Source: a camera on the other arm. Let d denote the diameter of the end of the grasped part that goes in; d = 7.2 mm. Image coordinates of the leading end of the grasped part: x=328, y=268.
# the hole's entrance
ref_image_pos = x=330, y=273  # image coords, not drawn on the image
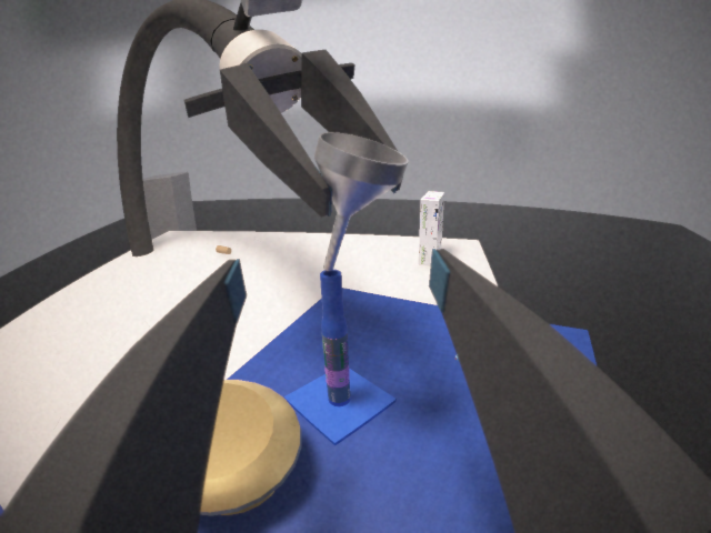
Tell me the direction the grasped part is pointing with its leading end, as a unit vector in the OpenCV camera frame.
[-0.27, 0.80, 0.53]
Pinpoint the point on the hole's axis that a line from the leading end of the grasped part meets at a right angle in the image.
x=330, y=264
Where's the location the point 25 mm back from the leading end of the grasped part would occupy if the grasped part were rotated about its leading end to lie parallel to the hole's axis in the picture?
x=325, y=224
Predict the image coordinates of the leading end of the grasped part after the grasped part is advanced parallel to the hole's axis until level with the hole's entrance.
x=328, y=276
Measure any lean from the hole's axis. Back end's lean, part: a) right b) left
a
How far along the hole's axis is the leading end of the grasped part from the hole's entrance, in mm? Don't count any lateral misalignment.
5.4 mm
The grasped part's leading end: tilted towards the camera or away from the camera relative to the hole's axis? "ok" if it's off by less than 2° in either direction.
away
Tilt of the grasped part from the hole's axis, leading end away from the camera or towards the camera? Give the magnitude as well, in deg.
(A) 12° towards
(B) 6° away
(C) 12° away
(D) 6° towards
C
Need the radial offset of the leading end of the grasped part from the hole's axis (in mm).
5.2
